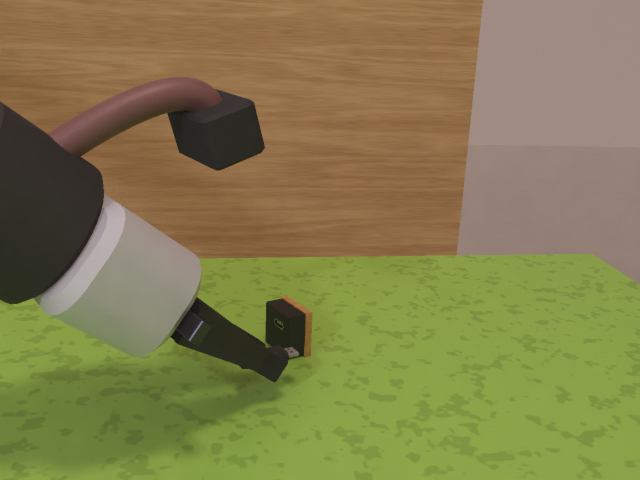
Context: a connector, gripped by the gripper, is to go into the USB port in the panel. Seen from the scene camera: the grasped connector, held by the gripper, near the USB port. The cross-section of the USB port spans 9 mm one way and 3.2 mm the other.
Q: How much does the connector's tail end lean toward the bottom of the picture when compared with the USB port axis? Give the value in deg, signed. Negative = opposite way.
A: -2.6
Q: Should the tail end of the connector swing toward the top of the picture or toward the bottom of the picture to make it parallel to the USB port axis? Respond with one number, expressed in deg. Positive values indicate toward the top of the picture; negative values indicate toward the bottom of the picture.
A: -2.6
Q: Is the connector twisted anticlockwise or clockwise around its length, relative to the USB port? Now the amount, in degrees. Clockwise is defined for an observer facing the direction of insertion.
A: Hard to tell from this view: probably between 11.0 deg clockwise and 18.0 deg anticlockwise. I'd look again from closer, or from another side.
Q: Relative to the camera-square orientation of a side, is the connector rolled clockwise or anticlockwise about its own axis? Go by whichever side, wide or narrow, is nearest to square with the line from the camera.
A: clockwise
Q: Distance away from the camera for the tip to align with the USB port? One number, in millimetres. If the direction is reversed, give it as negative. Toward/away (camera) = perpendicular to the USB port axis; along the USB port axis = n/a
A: 29.1
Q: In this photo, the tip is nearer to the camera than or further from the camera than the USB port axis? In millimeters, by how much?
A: 29.1 mm nearer
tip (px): [295, 351]
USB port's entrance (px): [278, 323]
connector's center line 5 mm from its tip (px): [286, 353]
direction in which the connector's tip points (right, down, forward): [0.85, -0.09, 0.52]
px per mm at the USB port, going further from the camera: 0.8
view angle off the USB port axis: 62.2 deg
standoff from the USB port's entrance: 9.4 mm
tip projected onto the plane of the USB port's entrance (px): [310, 347]
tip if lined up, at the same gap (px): [264, 327]
